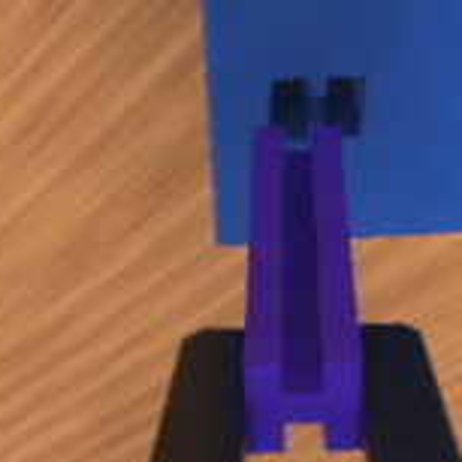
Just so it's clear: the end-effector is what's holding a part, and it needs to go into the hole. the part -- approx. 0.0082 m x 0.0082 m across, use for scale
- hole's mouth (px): (317, 111)
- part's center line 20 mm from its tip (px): (300, 289)
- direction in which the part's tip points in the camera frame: [-0.03, -0.45, 0.89]

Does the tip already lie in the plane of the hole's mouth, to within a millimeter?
no
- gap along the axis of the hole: 5 mm
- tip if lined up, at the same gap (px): (322, 150)
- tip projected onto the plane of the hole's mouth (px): (293, 120)

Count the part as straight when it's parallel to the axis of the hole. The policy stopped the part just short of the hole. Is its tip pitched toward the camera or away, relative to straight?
Its tip is pitched away from the camera.

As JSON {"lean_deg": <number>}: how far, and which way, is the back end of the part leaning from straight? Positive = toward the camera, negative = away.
{"lean_deg": 21}

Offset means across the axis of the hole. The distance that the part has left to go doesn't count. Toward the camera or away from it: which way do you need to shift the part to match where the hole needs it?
Toward

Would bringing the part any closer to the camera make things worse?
No

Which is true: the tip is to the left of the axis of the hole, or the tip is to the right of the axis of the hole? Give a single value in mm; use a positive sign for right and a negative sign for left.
-3

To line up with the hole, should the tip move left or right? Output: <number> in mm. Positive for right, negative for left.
3

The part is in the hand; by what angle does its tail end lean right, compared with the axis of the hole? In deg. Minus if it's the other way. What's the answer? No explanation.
-2

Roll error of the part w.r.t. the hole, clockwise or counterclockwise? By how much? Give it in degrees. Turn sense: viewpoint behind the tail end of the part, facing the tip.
2° counterclockwise
